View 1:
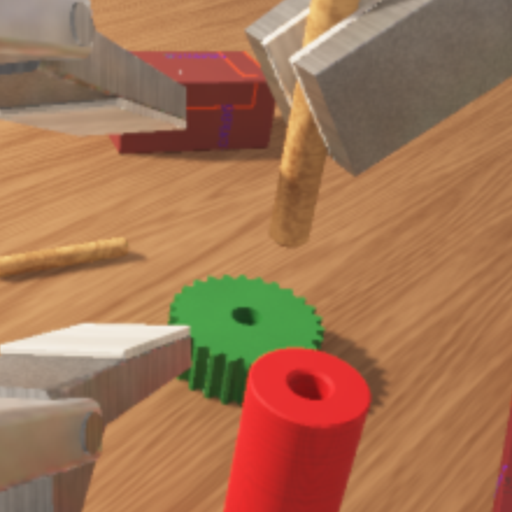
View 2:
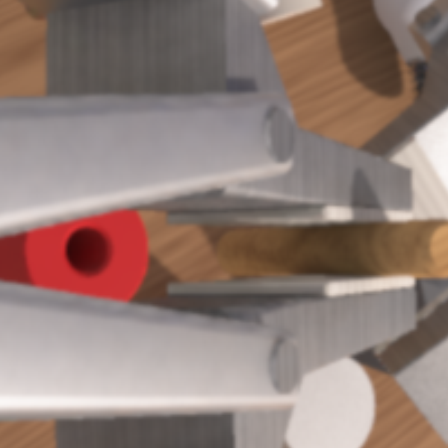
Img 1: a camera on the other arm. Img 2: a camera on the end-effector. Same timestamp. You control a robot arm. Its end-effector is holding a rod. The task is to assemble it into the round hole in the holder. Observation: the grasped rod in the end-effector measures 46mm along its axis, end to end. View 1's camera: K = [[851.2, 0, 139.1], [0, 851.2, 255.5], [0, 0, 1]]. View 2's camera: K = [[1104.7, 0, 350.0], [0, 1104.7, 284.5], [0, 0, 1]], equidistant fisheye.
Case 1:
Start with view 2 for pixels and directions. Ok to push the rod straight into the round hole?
No. Shift the rod 1 mm toward the top of the picture and 10 mm nearer to the camera. Then push it straight in.
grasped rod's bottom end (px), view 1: (287, 240)
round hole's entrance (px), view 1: (310, 383)
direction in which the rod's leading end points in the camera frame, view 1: [-0.08, 0.85, 0.52]
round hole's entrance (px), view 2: (87, 249)
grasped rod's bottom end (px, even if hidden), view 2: (233, 252)
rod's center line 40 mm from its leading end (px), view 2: (414, 248)
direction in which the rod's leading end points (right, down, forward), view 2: [-0.57, -0.01, 0.82]
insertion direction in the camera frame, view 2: [-0.57, -0.01, 0.82]
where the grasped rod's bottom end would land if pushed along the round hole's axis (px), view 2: (144, 254)
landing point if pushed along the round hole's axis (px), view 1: (258, 390)
